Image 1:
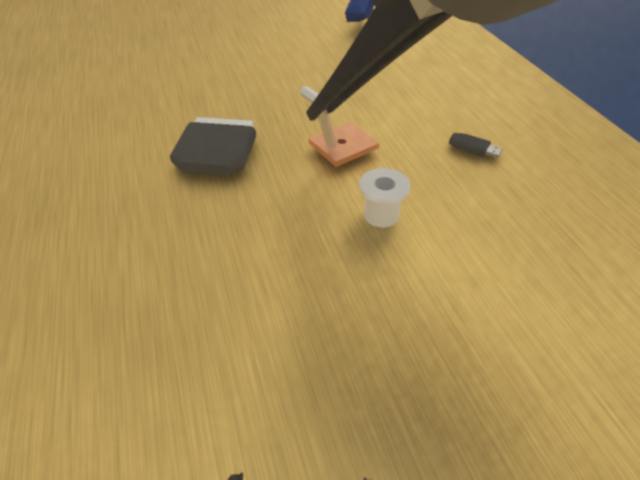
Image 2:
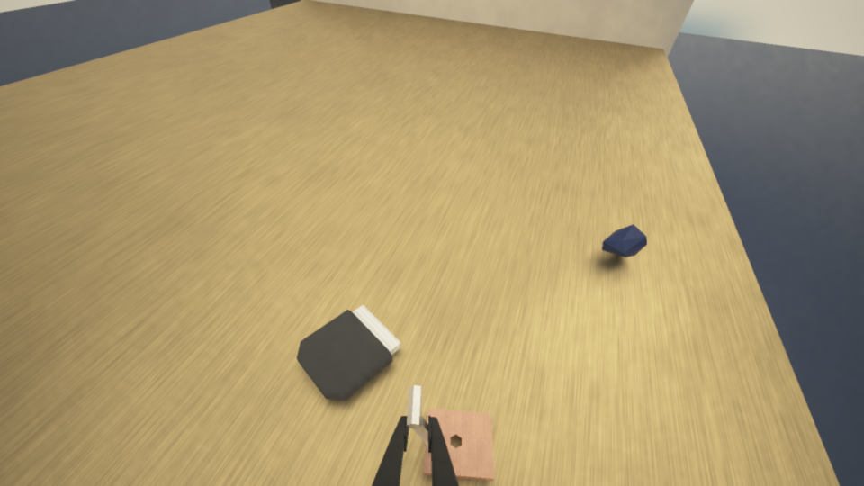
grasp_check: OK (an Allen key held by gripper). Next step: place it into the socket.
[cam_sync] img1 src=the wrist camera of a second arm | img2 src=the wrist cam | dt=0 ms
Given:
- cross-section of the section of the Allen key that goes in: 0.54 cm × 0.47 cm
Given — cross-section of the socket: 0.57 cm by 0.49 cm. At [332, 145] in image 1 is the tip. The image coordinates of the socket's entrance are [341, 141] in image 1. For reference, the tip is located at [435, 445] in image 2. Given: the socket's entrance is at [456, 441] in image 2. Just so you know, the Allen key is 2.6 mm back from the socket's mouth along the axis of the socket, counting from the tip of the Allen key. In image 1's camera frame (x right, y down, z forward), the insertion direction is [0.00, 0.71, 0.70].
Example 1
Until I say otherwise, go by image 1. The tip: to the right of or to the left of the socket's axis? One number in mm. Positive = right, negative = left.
-5
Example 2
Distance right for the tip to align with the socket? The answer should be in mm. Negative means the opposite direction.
5
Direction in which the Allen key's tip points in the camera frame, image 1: [0.24, 0.55, 0.80]
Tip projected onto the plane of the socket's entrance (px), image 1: [332, 149]
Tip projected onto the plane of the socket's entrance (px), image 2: [435, 447]
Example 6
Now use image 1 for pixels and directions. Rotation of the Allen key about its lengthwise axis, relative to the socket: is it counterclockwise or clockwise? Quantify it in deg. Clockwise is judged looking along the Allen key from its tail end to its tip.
Counterclockwise, 2 degrees
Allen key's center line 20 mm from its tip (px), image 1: [323, 117]
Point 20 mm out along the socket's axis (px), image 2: [460, 424]
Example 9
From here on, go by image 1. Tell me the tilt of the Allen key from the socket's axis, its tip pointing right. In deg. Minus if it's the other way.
13
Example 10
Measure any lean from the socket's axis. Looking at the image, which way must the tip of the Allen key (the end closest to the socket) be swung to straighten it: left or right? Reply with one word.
left
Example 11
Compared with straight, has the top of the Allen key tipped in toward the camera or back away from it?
It has tipped 11 degrees in toward the camera.
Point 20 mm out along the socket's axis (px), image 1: [342, 108]
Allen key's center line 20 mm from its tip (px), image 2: [422, 429]
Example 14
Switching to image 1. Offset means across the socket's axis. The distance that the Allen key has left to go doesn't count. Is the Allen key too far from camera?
No
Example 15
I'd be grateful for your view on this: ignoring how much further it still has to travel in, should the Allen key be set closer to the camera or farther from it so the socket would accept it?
farther
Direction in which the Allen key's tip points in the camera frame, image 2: [0.25, 0.70, 0.67]
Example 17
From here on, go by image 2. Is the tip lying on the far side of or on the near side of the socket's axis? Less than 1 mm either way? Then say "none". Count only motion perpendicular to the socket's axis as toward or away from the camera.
Near side
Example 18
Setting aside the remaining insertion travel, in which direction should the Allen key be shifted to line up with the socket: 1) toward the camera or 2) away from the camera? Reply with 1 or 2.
2
